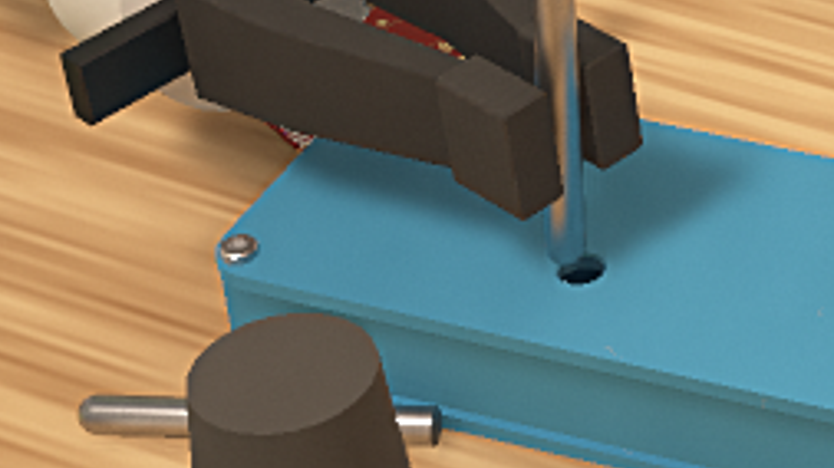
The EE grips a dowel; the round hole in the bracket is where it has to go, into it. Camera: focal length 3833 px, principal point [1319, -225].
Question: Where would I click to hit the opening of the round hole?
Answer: [580, 268]
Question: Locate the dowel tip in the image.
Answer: [566, 261]
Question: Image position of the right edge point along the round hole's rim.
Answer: [604, 265]
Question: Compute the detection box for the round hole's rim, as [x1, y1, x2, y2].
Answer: [557, 254, 604, 283]
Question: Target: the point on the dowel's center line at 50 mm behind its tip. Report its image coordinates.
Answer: [554, 16]
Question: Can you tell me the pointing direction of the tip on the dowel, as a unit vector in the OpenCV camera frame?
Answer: [-0.06, 0.87, 0.50]
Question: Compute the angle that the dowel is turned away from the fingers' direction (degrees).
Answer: 93°
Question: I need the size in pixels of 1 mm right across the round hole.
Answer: 5.9
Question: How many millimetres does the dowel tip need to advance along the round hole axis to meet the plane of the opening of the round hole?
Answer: 3.3 mm
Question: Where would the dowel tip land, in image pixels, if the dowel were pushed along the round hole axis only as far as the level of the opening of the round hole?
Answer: [568, 276]
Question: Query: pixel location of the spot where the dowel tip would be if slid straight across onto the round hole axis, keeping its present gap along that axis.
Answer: [578, 253]
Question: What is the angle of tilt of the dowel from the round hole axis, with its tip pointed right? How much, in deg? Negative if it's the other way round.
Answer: -4
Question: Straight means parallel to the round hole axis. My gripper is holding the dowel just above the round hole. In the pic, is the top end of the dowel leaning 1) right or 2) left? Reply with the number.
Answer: 1
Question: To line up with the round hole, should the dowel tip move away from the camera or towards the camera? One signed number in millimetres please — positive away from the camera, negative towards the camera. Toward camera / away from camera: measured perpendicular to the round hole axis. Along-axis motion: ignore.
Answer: 1.6
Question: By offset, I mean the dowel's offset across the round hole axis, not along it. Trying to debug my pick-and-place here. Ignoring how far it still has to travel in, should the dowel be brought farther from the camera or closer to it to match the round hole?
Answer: Farther
